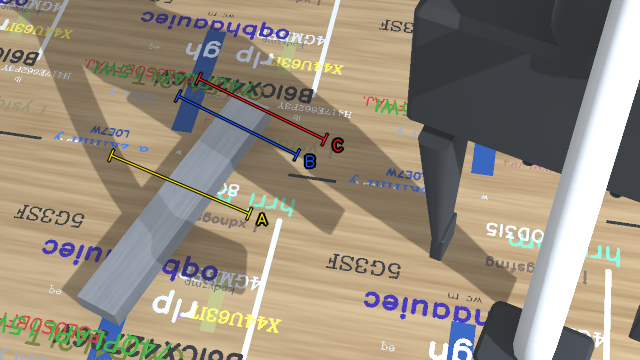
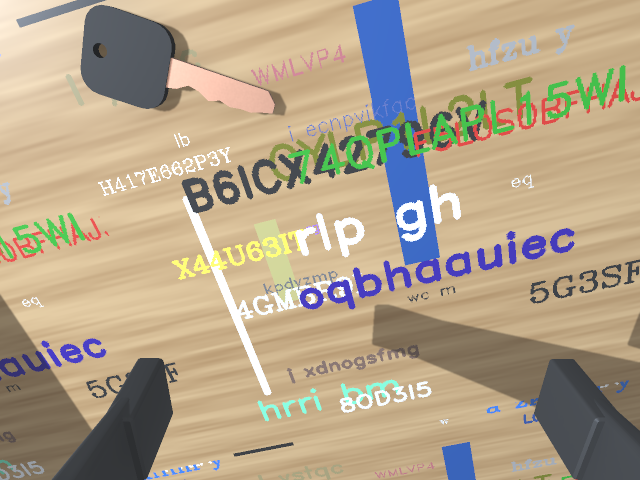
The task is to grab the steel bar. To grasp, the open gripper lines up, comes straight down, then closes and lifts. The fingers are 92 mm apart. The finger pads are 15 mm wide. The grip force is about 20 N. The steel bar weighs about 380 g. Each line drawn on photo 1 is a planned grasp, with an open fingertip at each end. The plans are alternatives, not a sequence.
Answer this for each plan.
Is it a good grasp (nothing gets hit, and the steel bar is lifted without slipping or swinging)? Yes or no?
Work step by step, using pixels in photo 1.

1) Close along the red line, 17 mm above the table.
Open fingertips: (198, 78) and (324, 139)
Way in: clear.
Between the pads: nothing. They close 5 mm short of it.
Answer: No

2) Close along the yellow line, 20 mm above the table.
Open fingertips: (111, 155) and (249, 213)
Way in: clear.
Between the pads: nothing. They close 8 mm short of it.
Answer: No
